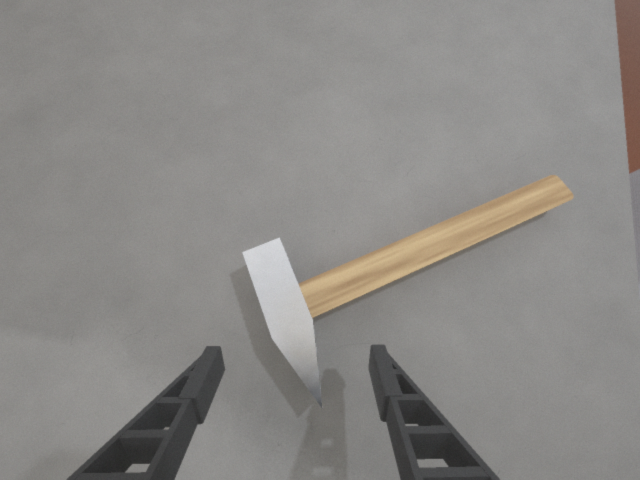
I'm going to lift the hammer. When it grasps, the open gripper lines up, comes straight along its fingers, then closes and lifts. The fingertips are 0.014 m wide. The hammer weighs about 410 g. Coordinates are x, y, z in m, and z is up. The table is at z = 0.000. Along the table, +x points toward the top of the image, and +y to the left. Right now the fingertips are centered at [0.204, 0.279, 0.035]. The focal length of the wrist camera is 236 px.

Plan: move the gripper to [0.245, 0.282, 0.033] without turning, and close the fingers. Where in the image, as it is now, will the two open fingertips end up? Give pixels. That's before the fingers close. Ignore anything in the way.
[229, 277] and [358, 276]

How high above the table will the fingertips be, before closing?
0.033 m

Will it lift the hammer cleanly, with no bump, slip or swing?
No

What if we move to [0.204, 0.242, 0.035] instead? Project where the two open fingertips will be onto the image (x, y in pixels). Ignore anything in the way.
[296, 357] and [440, 356]

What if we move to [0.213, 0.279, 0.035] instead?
[225, 337] and [367, 336]

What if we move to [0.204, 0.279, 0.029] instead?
[227, 356] and [366, 354]
